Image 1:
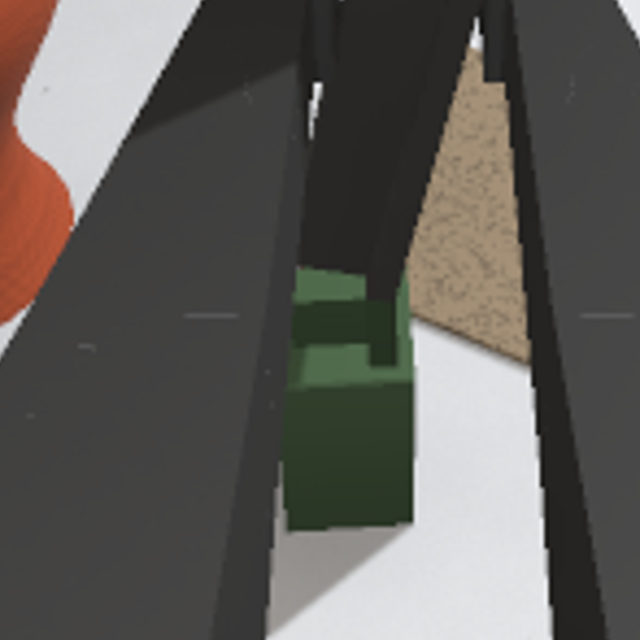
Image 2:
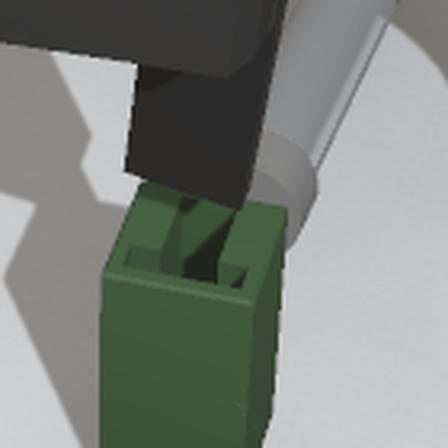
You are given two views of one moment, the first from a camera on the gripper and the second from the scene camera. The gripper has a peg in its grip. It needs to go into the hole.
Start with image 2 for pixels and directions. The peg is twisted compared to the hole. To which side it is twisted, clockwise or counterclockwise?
Clockwise

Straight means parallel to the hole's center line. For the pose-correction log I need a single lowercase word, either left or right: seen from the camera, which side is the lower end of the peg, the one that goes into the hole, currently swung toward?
left

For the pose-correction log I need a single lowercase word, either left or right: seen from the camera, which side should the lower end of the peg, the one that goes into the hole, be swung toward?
right

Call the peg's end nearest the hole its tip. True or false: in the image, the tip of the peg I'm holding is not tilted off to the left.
False

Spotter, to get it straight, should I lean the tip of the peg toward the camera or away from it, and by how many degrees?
Toward the camera, 13.8°

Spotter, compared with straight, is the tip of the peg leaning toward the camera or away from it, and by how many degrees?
Away from the camera, 13.8°

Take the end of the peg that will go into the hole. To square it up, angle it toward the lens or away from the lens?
Toward the lens
